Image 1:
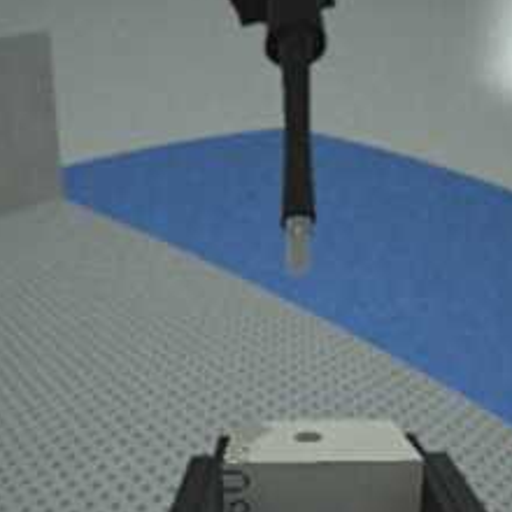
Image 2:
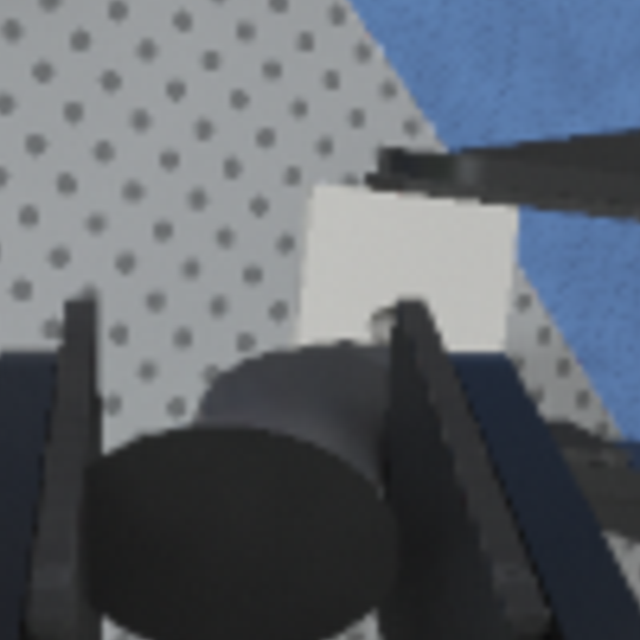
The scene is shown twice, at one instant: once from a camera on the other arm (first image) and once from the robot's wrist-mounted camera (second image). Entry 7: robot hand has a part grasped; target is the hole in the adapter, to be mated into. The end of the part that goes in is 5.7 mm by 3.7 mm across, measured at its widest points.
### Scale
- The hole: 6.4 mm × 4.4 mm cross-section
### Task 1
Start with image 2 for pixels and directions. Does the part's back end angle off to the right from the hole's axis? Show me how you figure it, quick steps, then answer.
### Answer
Tip at (358, 360)
50 mm back along its center line: (299, 441)
If it were straight, that would be at (425, 464)
The difference has a component of 125.3 px to the left
At about 15.22 px/mm, that's 125.3 / 15.22 = 8.2 mm
Its back end leans asin(8.2 / 50) = 9° that way, so its tip points to the right
Final answer: No
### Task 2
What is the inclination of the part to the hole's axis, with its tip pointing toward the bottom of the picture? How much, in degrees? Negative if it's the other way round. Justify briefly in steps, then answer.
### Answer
Tip at (358, 360)
50 mm back along its center line: (299, 441)
If it were straight, that would be at (425, 464)
The difference has a component of 19.6 px toward the top of the picture
At about 15.06 px/mm, that's 19.6 / 15.06 = 1.3 mm
Its back end leans asin(1.3 / 50) = 1° that way, so its tip points toward the bottom of the picture
Final answer: 1
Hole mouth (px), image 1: (308, 436)
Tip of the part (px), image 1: (298, 271)
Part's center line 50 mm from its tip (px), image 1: (294, 19)
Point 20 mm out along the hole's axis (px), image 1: (307, 307)
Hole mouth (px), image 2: (396, 327)
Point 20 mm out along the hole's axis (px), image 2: (418, 350)
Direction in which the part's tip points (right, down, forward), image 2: [0.22, -0.12, 0.97]
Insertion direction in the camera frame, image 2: [0.06, -0.15, 0.99]
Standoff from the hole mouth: 25.7 mm
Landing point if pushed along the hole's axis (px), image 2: (338, 330)
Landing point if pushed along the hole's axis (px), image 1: (300, 426)
